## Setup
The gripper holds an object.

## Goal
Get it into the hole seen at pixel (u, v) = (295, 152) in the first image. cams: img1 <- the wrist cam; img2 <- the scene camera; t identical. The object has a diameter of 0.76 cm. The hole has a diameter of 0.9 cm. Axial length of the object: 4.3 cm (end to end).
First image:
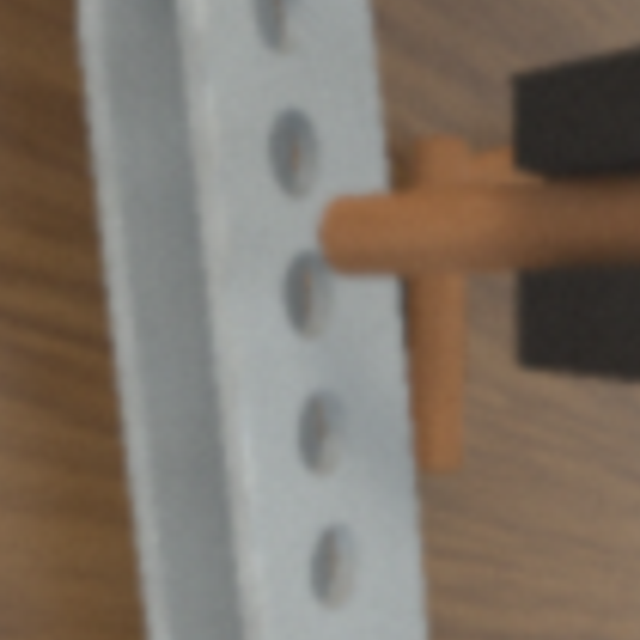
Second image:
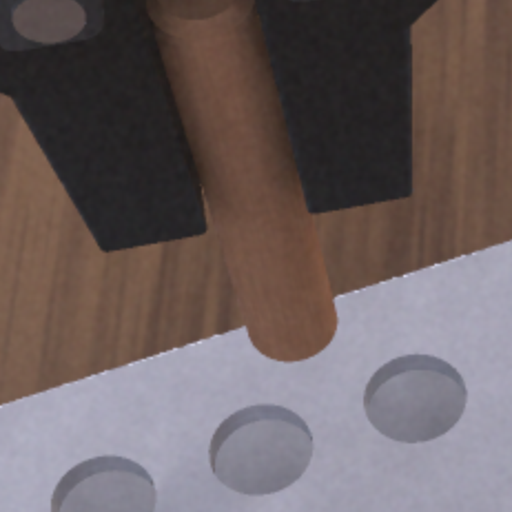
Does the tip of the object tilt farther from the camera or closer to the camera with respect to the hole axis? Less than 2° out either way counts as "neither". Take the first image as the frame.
neither
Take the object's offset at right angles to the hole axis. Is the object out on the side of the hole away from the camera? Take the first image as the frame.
No
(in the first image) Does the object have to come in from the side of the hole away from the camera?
No
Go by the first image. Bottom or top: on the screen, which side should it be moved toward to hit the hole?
top
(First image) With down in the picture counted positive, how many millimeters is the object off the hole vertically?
8.3 mm
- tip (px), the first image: [335, 237]
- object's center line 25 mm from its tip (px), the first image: [583, 224]
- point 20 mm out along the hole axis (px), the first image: [477, 136]
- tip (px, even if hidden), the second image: [294, 329]
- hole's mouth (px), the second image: [415, 398]
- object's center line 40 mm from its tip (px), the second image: [206, 16]
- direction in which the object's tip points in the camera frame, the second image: [0.01, 0.48, 0.88]
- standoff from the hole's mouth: 7.4 mm
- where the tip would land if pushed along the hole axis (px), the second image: [306, 374]
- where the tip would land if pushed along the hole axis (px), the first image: [270, 240]
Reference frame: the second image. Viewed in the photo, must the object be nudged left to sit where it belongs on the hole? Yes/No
No
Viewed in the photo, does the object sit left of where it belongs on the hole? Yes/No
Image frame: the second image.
Yes
